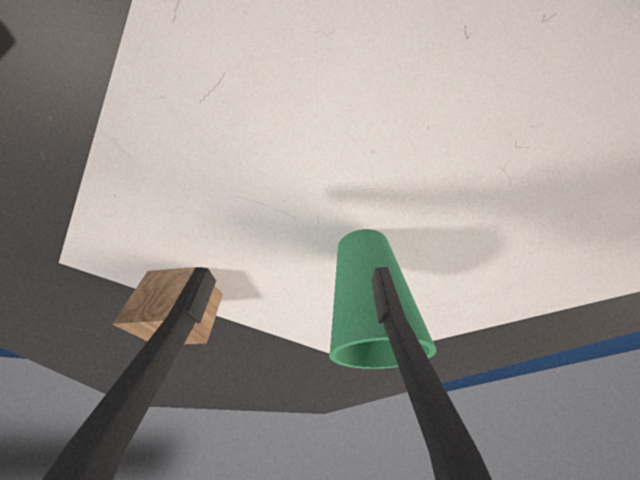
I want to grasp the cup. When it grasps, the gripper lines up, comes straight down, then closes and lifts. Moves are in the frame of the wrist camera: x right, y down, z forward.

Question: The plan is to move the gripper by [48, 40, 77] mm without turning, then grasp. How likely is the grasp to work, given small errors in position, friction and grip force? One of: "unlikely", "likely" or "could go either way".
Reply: unlikely
